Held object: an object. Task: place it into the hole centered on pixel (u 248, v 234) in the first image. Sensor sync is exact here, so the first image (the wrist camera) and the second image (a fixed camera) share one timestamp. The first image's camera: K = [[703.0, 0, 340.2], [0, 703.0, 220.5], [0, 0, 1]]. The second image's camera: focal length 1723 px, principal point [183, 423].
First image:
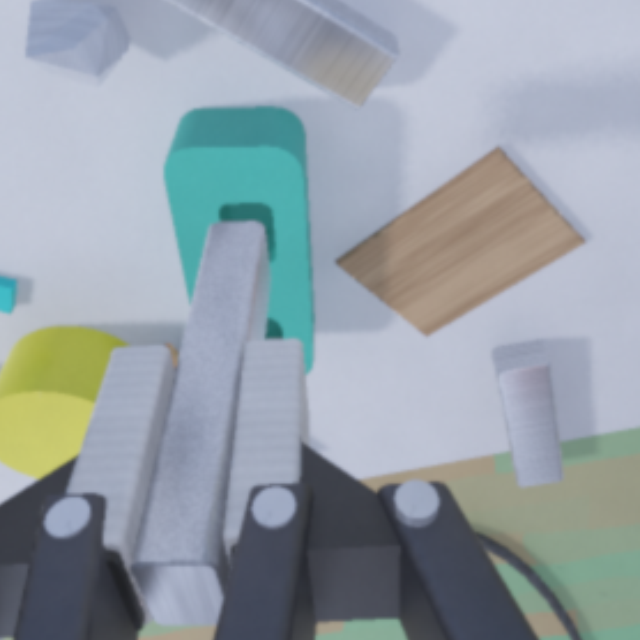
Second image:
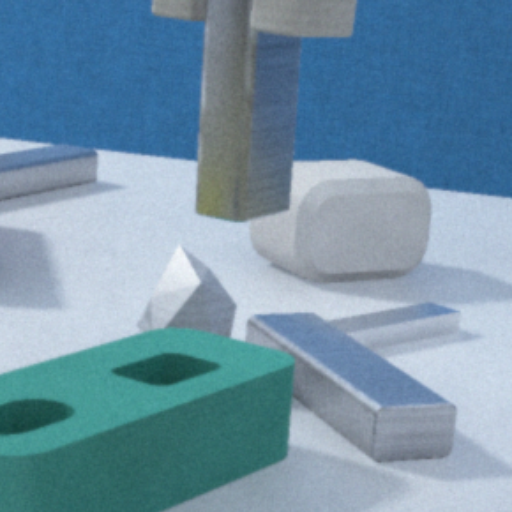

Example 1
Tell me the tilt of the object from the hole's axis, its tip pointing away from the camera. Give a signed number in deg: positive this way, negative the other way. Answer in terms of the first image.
0
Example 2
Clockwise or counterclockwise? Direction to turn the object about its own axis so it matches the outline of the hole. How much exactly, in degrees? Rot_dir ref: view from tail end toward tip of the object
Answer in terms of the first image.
Clockwise, 1°
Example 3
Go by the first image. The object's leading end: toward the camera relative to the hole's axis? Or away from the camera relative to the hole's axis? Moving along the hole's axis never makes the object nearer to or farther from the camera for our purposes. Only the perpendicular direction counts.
Toward
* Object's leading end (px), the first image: [241, 254]
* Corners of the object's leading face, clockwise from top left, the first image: [207, 221], [263, 219], [272, 284], [220, 286]
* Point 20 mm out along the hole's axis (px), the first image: [238, 299]
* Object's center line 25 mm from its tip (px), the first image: [222, 363]
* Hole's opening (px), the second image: [166, 368]
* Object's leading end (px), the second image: [242, 212]
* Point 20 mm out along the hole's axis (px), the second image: [173, 245]
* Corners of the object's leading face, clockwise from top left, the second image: [190, 214], [244, 202], [293, 211], [241, 224]
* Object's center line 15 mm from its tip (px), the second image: [248, 118]
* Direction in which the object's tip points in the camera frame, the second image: [-0.05, 0.95, 0.31]
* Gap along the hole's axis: 23.6 mm
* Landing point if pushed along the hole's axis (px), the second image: [233, 354]
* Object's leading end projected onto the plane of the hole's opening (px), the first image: [253, 178]
